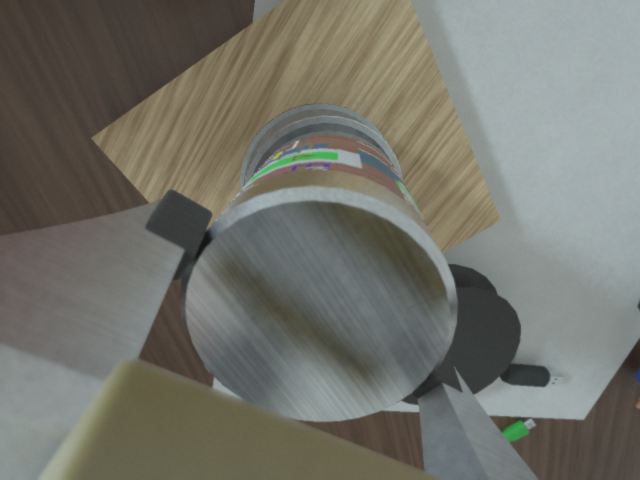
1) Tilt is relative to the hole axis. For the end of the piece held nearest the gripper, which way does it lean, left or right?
left
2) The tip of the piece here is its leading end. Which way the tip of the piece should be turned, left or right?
It should be turned to the left.
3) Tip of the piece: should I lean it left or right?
Left.
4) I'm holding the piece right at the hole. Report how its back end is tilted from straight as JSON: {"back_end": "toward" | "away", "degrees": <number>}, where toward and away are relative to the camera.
{"back_end": "toward", "degrees": 5.6}
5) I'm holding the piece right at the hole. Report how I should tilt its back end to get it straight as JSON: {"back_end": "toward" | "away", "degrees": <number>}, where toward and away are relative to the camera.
{"back_end": "away", "degrees": 5.6}
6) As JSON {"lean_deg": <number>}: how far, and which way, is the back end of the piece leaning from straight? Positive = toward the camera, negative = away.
{"lean_deg": 5.6}
